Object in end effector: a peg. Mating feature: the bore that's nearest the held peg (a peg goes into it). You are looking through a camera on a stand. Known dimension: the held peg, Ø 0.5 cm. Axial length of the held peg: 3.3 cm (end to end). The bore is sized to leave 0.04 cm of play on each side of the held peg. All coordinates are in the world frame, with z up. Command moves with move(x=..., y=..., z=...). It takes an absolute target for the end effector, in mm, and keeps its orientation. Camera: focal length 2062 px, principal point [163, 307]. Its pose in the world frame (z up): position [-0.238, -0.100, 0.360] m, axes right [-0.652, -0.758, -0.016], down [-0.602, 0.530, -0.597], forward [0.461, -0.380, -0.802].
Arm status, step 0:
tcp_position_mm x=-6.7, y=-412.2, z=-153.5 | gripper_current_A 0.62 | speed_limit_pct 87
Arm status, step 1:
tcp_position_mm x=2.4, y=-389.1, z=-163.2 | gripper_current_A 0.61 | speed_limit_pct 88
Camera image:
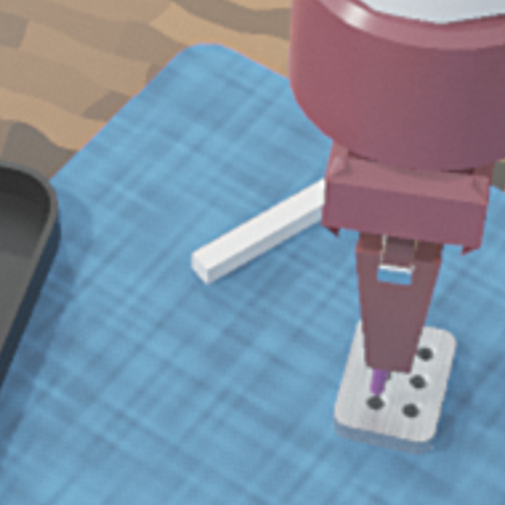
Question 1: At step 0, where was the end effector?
x=-6.7, y=-412.2, z=-153.5

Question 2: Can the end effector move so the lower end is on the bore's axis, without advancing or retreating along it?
move(x=2.2, y=-389.2, z=-163.2)
